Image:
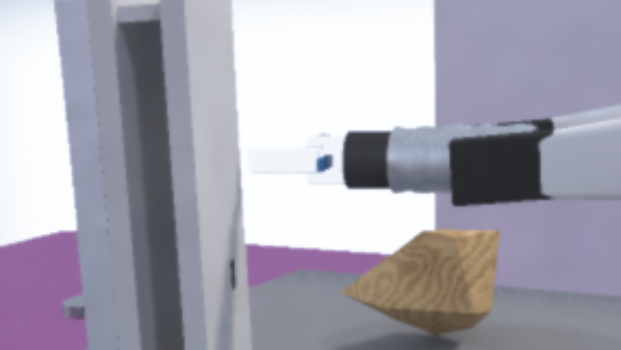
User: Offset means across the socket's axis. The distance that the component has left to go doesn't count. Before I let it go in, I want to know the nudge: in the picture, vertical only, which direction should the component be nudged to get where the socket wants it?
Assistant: Down
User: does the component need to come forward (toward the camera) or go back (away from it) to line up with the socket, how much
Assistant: forward, 10.8 mm
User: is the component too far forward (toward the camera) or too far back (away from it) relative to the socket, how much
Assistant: too far back, 10.8 mm
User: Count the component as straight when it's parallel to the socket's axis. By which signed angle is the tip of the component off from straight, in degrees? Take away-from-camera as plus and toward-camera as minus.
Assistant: +9°
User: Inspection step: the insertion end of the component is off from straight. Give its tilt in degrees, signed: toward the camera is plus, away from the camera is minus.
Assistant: -9°
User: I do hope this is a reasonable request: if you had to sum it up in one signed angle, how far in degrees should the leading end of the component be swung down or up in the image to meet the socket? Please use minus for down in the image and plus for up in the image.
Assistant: -2°
